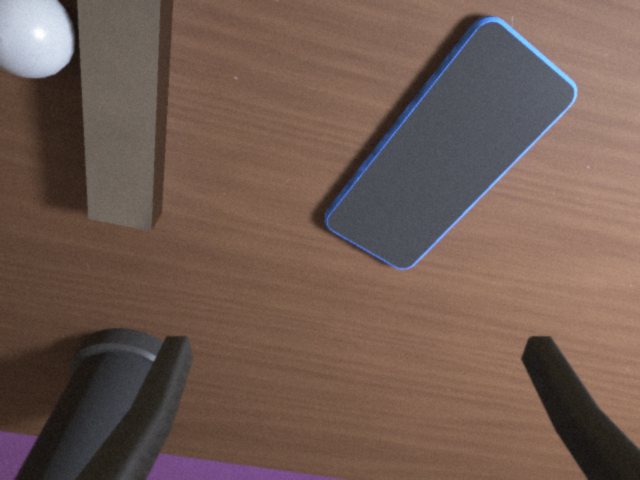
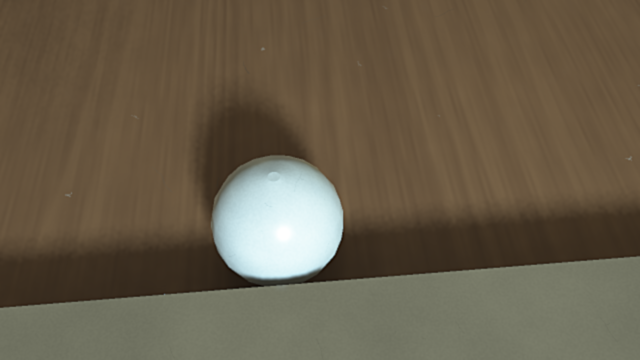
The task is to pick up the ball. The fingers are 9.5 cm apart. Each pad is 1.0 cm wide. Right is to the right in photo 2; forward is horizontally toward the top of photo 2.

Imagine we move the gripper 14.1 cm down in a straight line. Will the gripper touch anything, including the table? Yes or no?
No
